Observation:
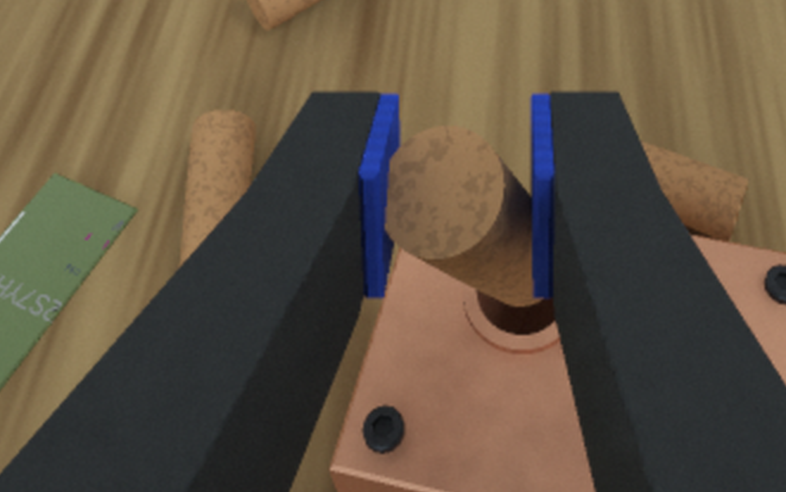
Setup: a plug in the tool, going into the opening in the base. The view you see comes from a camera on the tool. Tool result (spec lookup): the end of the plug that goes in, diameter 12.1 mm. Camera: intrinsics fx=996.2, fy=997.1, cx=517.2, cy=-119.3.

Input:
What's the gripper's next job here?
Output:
Tilt the plug's top 14° right and 15° away from the camera, pivoting on its leading end. Shift the plug 5 mm away from the camera. Then slide it straight in.
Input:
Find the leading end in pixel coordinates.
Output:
(521, 259)
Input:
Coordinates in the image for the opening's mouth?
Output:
(522, 289)
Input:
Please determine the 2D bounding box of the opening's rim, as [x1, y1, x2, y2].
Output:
[476, 246, 567, 335]
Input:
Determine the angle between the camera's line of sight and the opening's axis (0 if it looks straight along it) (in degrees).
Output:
26
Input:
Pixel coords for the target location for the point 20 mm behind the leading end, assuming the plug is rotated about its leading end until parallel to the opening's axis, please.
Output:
(520, 170)
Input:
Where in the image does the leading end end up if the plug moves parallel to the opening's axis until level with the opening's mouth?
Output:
(522, 324)
